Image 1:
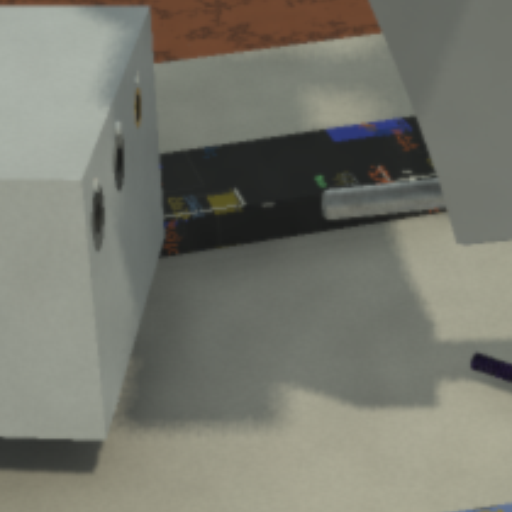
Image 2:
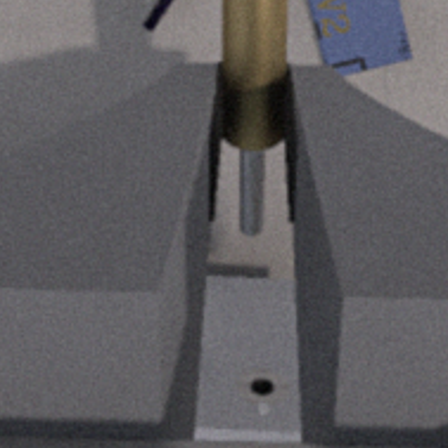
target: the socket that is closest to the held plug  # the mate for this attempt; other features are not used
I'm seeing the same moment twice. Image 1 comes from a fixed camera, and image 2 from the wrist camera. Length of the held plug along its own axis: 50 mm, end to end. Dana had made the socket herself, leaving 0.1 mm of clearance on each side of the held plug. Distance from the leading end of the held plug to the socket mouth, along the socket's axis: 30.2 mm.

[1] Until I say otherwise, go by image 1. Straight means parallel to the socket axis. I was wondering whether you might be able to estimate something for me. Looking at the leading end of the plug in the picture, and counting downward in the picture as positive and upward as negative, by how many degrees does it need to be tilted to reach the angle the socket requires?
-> -6.7°
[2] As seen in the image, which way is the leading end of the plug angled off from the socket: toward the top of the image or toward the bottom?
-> bottom
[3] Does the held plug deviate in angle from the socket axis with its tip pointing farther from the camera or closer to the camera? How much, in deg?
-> farther, 1.2°
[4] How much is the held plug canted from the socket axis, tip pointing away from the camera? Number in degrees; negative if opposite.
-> 1.2
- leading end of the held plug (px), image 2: (251, 231)
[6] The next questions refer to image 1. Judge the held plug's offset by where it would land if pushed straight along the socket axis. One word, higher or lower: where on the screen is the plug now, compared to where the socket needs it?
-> higher
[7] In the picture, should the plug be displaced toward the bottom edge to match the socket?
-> Yes
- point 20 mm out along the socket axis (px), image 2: (268, 285)
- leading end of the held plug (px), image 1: (322, 205)
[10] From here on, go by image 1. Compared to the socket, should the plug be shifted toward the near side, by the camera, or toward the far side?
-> Toward the near side, 2.7 mm.
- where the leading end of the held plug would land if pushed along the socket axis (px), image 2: (242, 388)
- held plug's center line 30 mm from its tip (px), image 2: (254, 64)
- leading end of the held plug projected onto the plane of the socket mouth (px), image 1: (101, 201)
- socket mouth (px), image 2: (262, 387)
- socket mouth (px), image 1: (97, 218)
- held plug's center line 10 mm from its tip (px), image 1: (397, 197)
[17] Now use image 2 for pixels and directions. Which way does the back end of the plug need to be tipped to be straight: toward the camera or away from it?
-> The back end needs to be tipped away from the camera.
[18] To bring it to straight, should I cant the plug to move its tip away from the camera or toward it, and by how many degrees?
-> Tip toward the camera, 6.6°
